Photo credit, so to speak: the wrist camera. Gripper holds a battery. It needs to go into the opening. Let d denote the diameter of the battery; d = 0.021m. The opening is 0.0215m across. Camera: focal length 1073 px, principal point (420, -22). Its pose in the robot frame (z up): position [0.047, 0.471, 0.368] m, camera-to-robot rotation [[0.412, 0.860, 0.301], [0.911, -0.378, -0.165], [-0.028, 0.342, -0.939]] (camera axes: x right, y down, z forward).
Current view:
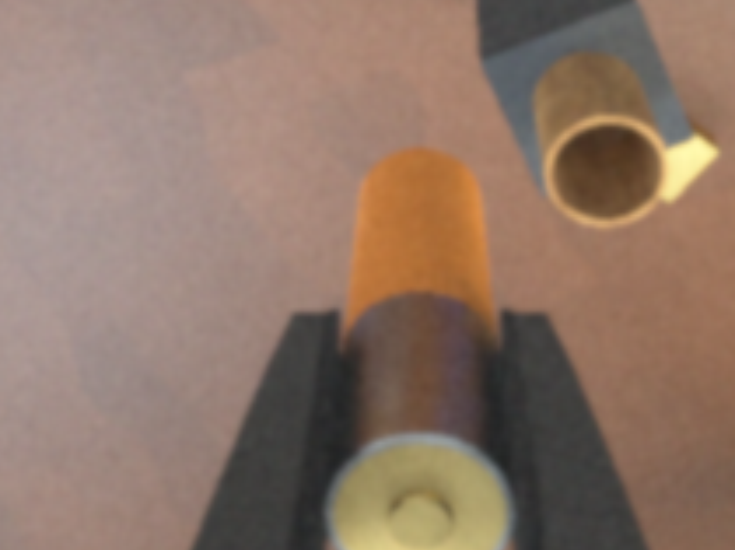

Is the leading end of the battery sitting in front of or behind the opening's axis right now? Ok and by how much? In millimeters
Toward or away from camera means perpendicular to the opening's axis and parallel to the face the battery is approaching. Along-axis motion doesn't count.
11 mm in front
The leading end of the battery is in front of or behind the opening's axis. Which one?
In front
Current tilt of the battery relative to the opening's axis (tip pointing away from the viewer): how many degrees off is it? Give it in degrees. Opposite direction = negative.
3
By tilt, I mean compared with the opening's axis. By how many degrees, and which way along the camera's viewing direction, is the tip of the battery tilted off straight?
3° away from the camera
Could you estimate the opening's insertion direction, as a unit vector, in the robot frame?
[0.00, 0.00, -1.00]
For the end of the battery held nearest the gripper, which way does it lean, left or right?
right
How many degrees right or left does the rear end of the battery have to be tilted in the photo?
2° left.
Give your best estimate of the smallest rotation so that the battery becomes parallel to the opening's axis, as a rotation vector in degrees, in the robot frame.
[3, 2, 0]
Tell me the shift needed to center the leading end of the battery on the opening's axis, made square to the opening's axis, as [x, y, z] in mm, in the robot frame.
[20.6, 29.6, 0.0]
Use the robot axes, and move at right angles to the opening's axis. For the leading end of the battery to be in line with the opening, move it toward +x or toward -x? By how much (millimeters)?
21 mm +x
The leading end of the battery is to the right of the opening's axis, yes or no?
No
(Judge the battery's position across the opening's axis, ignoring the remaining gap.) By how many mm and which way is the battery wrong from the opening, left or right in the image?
34 mm left
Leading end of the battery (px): (420, 202)
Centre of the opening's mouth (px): (607, 172)
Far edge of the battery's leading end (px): (427, 255)
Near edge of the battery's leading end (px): (412, 146)
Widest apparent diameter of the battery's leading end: 122 px
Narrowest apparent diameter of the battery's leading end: 108 px
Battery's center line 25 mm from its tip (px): (420, 284)
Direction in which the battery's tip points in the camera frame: [0.00, -0.29, 0.96]
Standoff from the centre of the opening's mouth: 22 mm
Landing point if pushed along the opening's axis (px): (423, 139)
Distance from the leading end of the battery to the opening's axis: 36 mm
